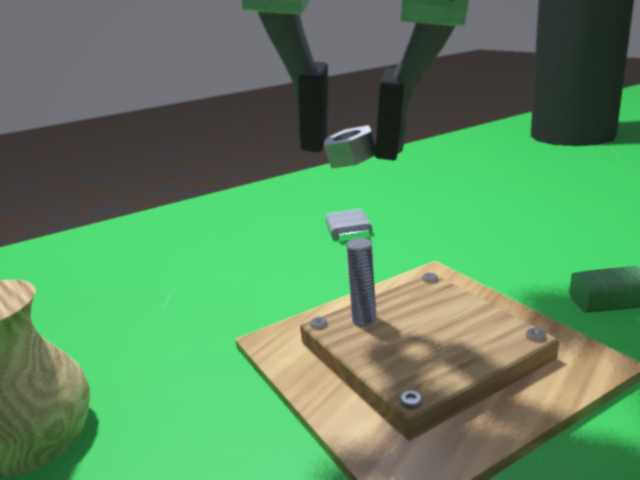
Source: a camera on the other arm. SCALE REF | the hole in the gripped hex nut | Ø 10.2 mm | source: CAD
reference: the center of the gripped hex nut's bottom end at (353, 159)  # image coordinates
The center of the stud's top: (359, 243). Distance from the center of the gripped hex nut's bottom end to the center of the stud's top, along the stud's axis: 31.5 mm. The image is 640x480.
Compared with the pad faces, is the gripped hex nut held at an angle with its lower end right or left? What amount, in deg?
20 deg right

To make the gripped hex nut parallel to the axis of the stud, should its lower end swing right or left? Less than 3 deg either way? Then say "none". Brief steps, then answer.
Lower end at (353, 159)
10 mm back along its center line: (345, 131)
If it were straight, that would be at (351, 130)
The difference has a component of 6.2 px left
At about 3.01 px/mm, that's 6.2 / 3.01 = 2.1 mm
Its upper end leans asin(2.1 / 10) = 12° that way, so its lower end points right
Answer: Left

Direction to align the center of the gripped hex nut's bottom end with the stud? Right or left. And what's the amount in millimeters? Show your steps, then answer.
Lower end at (353, 159), stud at (359, 243)
Gap along the axis ≈ 31.5 mm
Pushed straight on, it lands at (359, 243)
Its miss has a component of 0.2 px right
Scale that way ≈ 2.76 px/mm
Offset = 0.2 / 2.76 = 0.1 mm
Answer: 0.1 mm left

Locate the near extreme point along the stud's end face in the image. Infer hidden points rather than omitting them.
(359, 248)

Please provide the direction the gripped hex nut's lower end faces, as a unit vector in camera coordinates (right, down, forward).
[0.29, 0.88, 0.37]

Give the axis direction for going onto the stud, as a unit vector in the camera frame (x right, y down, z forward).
[0.09, 0.91, 0.41]
